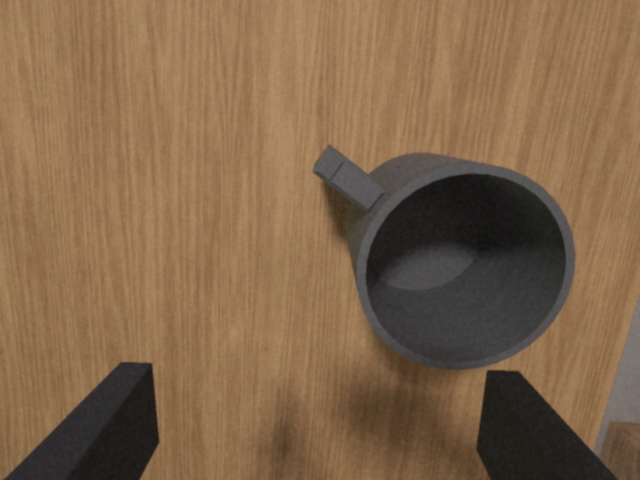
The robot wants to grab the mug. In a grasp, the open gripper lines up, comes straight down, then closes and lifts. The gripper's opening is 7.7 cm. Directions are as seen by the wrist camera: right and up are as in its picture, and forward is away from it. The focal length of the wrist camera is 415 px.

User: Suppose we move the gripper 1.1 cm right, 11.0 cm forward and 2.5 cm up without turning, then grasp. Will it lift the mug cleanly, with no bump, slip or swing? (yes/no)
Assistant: yes

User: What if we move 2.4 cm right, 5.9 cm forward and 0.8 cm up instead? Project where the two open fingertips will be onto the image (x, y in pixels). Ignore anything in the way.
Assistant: (279, 320) and (483, 325)

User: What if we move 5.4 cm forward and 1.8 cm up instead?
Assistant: (214, 297) and (424, 302)

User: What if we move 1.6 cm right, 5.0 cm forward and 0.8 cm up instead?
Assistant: (254, 326) and (470, 331)

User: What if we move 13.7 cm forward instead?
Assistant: (251, 308) and (387, 311)

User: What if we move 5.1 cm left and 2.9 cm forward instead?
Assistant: (26, 366) and (277, 372)
